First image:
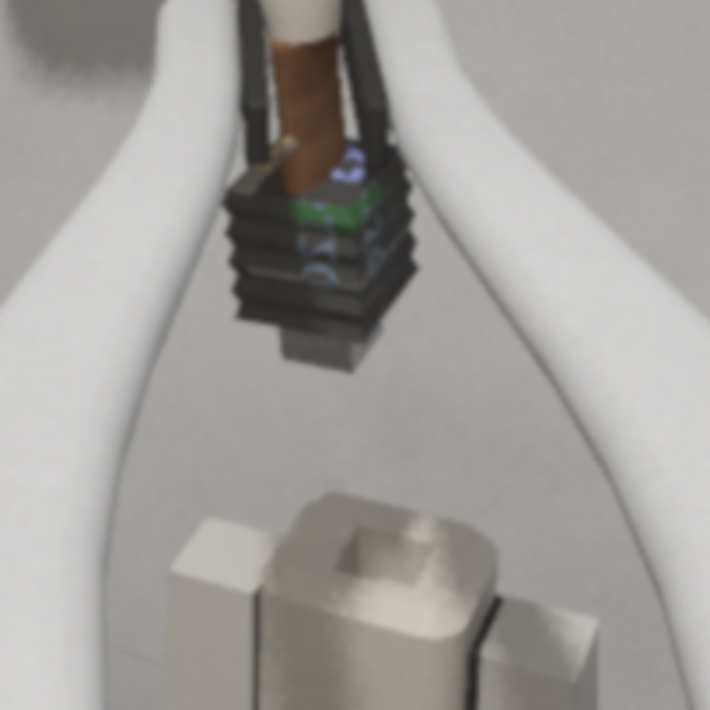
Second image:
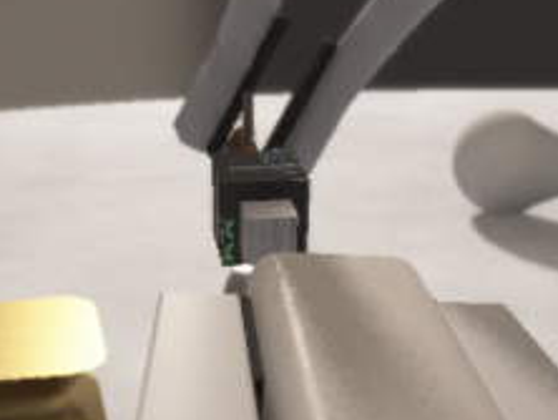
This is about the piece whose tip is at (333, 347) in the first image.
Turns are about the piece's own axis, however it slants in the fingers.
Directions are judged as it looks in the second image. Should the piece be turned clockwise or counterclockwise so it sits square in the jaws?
Clockwise
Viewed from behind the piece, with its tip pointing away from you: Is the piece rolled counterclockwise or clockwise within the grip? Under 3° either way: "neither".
Clockwise
